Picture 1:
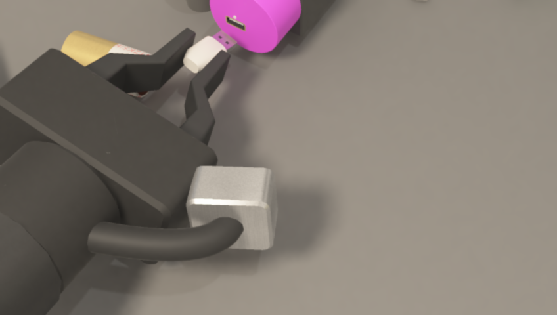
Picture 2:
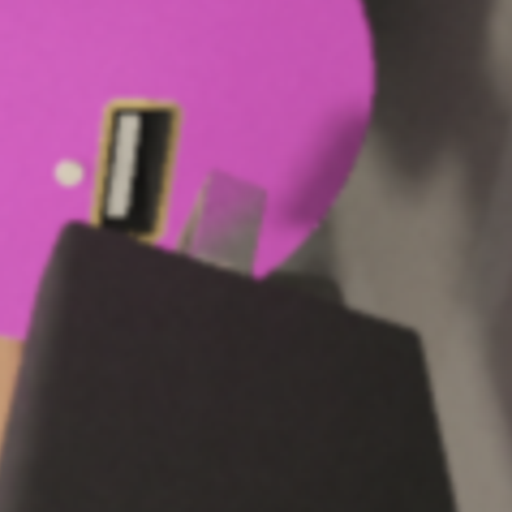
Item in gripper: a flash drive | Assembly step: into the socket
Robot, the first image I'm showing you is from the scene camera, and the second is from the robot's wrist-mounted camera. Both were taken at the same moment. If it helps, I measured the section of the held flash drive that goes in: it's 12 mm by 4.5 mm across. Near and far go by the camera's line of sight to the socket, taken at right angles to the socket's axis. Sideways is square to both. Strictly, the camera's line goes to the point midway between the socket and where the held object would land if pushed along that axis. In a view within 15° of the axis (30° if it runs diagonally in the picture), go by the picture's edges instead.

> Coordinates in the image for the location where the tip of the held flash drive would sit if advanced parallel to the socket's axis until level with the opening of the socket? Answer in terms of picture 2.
(197, 171)
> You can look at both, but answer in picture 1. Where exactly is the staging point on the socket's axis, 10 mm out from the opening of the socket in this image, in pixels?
(225, 34)
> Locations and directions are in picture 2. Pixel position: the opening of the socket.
(135, 172)
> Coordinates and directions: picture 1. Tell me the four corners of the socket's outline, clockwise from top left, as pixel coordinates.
(226, 16), (244, 24), (244, 30), (227, 22)
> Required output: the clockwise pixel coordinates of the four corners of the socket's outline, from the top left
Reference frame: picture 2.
(113, 106), (175, 108), (155, 235), (96, 234)
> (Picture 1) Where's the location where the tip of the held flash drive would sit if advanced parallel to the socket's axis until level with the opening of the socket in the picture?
(236, 29)
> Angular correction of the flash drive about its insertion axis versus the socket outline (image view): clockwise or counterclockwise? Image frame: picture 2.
counterclockwise
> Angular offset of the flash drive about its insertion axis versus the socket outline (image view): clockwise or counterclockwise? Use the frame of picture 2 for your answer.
clockwise
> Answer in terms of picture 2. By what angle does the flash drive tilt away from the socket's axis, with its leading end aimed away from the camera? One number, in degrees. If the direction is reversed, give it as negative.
+2.8
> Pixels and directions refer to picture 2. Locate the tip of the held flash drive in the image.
(212, 234)
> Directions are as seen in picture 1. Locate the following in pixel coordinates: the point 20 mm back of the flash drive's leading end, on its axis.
(207, 53)
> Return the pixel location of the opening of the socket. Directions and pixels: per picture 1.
(235, 23)
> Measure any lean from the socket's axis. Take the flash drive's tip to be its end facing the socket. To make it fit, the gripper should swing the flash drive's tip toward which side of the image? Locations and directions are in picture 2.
Left
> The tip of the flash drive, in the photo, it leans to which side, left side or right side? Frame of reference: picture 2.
right
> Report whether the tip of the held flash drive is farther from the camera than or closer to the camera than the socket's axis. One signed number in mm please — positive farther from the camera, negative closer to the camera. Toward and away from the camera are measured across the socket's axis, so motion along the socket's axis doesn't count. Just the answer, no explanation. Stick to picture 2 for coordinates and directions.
+1.2
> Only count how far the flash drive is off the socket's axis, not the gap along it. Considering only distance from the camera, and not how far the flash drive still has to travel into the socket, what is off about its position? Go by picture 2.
It is too far from the camera
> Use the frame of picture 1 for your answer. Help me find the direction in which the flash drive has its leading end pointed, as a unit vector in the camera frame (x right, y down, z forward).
[0.55, -0.52, 0.66]
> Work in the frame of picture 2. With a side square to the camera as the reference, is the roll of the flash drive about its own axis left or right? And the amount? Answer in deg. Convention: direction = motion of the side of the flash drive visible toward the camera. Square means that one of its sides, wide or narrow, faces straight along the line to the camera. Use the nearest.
11.0 degrees right
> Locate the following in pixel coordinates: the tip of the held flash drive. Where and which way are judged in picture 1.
(228, 38)
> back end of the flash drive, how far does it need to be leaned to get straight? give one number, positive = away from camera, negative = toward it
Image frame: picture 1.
+13.0°
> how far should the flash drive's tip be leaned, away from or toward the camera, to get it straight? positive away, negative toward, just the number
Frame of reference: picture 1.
-13.0°
